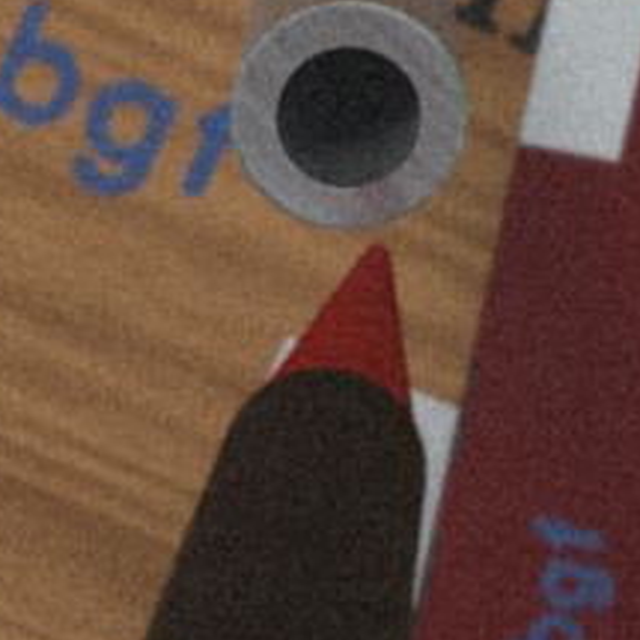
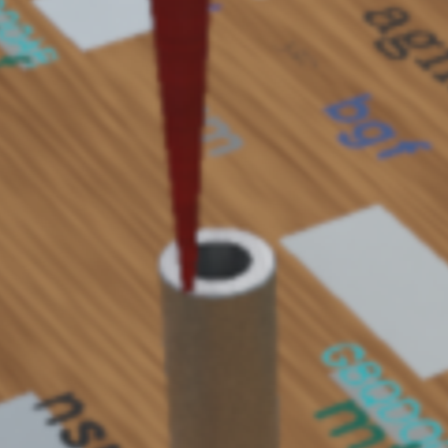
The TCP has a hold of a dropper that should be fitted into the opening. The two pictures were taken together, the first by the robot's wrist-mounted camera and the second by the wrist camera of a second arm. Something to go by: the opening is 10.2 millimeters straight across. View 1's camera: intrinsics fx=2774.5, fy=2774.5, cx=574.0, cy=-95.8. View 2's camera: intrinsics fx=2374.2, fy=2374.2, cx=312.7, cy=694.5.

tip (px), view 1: (377, 256)
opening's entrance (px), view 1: (348, 117)
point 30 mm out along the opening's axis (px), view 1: (343, 241)
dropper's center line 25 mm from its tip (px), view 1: (357, 336)
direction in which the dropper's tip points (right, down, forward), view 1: [-0.02, -0.07, 1.00]
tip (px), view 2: (188, 289)
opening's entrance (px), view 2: (217, 260)
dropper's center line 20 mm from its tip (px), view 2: (184, 155)
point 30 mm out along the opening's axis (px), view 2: (208, 70)
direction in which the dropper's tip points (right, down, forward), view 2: [-0.01, 0.78, 0.63]
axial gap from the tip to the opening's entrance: 1.6 mm
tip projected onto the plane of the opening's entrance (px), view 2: (188, 299)
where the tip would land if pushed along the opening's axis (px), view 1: (377, 249)

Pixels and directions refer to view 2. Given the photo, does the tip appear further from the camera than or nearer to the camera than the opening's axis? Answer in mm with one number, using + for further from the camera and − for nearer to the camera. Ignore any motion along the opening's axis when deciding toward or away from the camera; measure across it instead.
-8.9

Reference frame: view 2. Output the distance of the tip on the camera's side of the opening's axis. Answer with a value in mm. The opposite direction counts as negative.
8.9

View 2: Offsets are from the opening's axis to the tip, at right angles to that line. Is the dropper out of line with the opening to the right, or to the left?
left

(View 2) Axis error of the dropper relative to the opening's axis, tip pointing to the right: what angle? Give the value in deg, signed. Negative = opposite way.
-1

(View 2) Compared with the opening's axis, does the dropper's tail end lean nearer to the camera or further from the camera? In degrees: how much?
6° further

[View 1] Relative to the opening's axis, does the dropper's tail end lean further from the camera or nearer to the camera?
nearer

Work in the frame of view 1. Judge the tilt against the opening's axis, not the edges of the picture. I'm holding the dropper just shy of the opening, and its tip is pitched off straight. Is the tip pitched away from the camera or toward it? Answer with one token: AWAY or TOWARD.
AWAY

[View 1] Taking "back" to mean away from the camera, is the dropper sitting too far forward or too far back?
too far back
